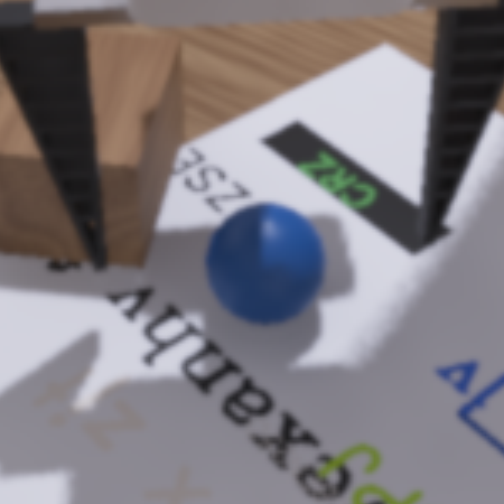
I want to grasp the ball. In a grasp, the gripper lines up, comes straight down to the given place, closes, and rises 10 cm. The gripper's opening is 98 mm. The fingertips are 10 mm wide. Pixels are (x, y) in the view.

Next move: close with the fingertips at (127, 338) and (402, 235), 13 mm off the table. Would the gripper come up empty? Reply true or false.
false
